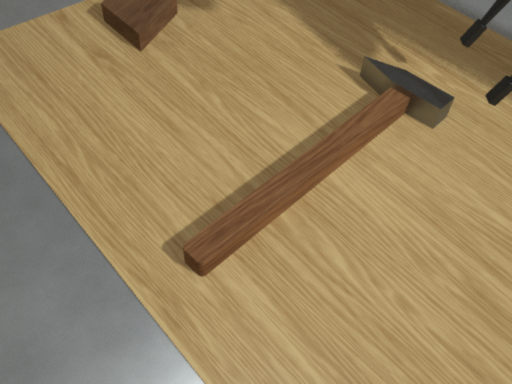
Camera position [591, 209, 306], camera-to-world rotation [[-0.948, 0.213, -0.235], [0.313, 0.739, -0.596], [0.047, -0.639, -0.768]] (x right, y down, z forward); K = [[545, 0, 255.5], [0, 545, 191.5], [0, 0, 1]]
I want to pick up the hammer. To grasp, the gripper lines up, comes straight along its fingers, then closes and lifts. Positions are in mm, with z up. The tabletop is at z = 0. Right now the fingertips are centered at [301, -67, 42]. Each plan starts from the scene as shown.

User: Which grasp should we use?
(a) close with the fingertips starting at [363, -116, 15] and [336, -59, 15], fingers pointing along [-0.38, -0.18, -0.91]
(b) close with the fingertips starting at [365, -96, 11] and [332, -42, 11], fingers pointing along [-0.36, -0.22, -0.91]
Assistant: (b)
